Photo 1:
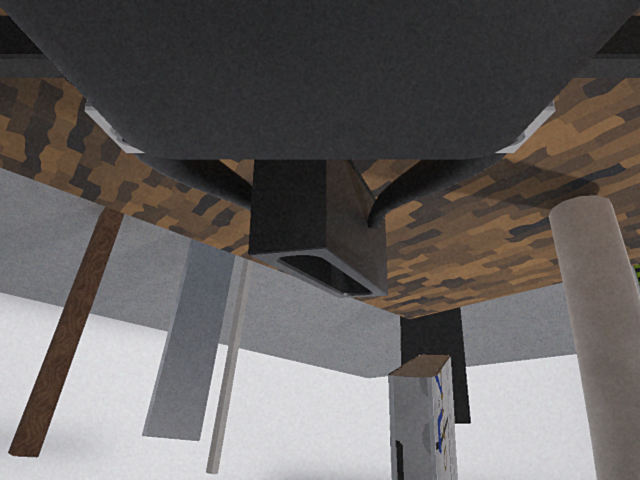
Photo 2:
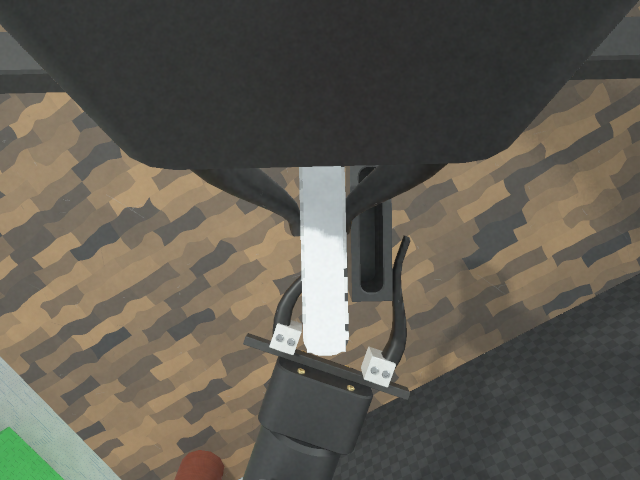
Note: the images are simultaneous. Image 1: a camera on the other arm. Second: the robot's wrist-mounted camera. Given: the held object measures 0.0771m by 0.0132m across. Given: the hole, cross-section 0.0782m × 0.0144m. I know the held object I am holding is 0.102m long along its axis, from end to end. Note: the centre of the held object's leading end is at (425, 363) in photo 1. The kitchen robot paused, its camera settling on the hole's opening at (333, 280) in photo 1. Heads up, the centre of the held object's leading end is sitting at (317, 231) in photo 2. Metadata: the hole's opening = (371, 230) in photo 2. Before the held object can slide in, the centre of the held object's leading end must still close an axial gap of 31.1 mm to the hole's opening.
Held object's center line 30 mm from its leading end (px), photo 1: (430, 456)
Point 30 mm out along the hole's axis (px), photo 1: (333, 359)
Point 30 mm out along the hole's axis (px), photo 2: (378, 234)
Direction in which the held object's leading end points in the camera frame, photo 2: [-0.02, 0.00, 1.00]
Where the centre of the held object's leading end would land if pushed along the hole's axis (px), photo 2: (317, 227)
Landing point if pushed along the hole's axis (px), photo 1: (420, 276)
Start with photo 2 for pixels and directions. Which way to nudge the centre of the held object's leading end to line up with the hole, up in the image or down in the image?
Down
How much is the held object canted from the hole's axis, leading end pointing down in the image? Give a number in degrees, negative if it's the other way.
+5
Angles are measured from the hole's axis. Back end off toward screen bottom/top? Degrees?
Toward screen top, 5°
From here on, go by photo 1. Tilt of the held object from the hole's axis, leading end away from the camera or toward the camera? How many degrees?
Toward, 6°
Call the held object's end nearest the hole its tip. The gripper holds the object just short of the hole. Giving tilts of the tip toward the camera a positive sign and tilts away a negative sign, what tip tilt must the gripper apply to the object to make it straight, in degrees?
-6°
